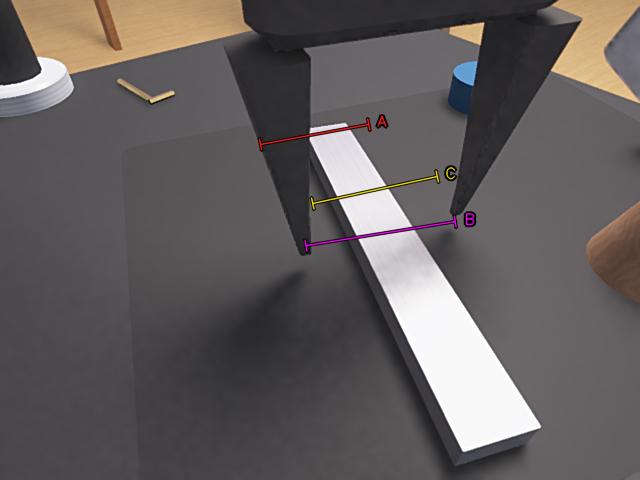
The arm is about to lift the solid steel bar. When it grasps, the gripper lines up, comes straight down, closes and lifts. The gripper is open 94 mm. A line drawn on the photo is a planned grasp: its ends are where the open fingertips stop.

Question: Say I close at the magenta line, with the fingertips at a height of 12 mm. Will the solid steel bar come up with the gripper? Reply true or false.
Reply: true
